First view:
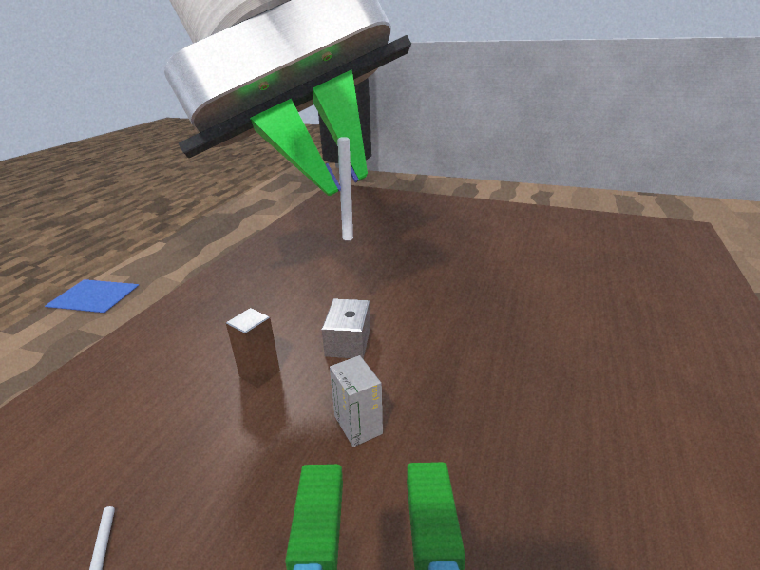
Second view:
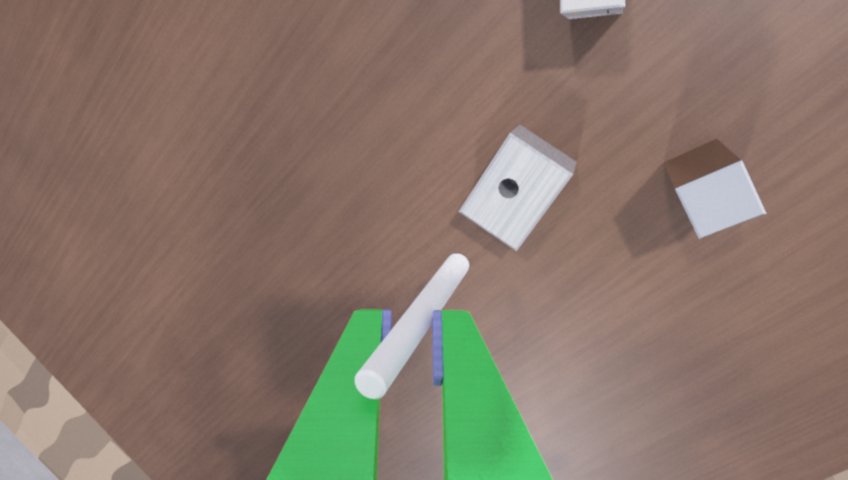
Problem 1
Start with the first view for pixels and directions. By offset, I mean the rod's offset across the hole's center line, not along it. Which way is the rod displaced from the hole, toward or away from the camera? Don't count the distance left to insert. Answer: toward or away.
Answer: away
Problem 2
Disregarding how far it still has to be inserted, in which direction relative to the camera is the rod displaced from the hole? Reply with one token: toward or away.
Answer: away
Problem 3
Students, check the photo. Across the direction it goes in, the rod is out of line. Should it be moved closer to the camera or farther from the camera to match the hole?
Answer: Closer
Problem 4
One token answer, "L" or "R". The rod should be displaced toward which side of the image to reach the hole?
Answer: L
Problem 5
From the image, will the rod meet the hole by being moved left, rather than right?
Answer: Yes
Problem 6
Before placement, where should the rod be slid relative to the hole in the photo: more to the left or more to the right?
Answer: It should be slid more to the left.
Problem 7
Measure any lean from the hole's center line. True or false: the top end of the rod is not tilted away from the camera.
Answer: False
